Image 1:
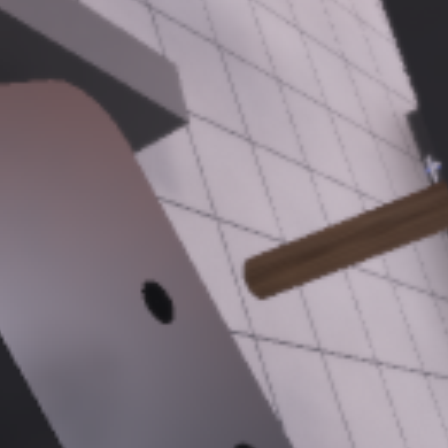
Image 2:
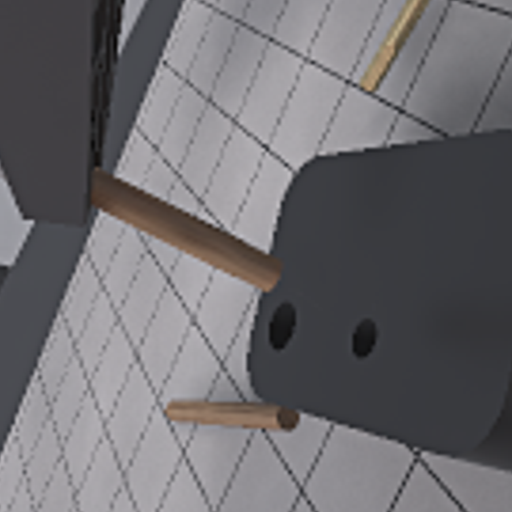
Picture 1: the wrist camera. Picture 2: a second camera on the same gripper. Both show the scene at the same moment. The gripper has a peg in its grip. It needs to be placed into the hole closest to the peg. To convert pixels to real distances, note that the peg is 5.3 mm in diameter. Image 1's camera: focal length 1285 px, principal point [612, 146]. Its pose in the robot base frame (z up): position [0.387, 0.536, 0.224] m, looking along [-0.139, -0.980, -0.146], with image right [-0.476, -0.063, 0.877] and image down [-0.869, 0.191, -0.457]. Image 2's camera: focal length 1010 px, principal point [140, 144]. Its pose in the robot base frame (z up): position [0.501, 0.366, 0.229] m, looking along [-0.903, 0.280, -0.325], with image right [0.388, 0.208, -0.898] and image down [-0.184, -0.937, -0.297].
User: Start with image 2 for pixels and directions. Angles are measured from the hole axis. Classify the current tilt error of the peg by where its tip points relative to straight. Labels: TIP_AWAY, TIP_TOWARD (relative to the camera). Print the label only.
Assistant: TIP_TOWARD

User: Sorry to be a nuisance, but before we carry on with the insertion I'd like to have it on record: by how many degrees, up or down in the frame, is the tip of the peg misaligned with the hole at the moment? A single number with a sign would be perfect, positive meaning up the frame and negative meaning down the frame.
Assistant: -10°

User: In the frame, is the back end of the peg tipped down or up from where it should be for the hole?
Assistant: up

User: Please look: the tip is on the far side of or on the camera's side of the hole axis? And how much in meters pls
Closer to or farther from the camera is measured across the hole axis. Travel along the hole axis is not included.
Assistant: far side, 0.004 m

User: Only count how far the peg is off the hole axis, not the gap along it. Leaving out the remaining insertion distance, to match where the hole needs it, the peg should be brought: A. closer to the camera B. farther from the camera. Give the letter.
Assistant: A
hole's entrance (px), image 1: [158, 302]
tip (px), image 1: [257, 278]
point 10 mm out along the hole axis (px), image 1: [226, 266]
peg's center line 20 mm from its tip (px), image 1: [399, 223]
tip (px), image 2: [272, 275]
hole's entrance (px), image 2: [364, 338]
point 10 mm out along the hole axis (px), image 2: [306, 322]
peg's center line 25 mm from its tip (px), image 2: [122, 200]
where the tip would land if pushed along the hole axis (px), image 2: [359, 301]
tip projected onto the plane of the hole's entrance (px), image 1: [150, 335]

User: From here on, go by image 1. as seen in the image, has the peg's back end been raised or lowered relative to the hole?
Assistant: it's been lowered.

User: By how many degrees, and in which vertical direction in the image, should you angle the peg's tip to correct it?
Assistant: 6° down

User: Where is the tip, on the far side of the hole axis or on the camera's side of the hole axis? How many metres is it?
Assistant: camera's side, 0.005 m

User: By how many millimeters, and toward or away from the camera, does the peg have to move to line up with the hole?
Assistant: 5 mm away from the camera.
